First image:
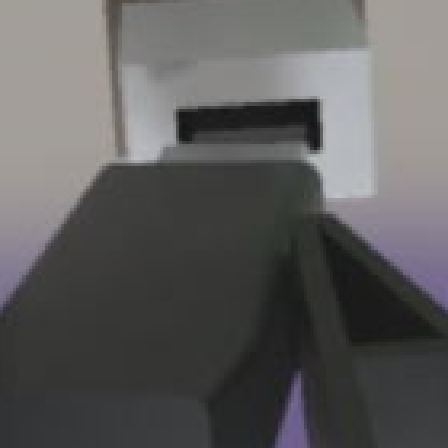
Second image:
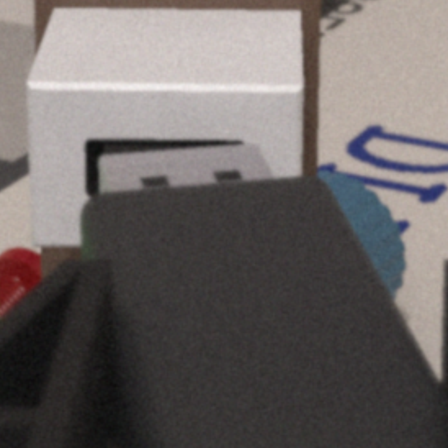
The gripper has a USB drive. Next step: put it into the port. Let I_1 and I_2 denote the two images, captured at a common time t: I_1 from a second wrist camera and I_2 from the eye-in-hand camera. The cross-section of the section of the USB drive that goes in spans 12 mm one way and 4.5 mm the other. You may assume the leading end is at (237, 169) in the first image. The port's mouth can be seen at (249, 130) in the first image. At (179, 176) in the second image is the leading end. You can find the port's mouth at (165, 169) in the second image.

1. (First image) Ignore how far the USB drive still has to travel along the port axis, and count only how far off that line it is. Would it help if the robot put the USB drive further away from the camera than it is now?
No
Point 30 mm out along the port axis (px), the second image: (138, 349)
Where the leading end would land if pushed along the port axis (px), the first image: (234, 148)
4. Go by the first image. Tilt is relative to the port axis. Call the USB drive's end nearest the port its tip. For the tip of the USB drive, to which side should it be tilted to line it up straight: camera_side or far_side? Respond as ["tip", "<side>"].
["tip", "camera_side"]
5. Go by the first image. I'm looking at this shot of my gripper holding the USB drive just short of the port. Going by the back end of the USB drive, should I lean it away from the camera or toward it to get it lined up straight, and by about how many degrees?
Away from the camera, 3°
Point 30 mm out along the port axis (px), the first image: (273, 272)
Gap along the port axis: 5 mm
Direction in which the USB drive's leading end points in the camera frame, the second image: [-0.20, -0.32, 0.92]
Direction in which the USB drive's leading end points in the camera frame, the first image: [0.21, -0.24, 0.95]
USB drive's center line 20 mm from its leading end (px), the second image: (227, 298)
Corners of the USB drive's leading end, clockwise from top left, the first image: (163, 144), (308, 141), (311, 194), (168, 195)
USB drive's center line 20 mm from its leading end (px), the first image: (192, 260)
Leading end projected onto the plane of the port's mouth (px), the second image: (182, 150)
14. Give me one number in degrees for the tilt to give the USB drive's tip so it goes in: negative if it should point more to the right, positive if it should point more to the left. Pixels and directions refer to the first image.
+12°
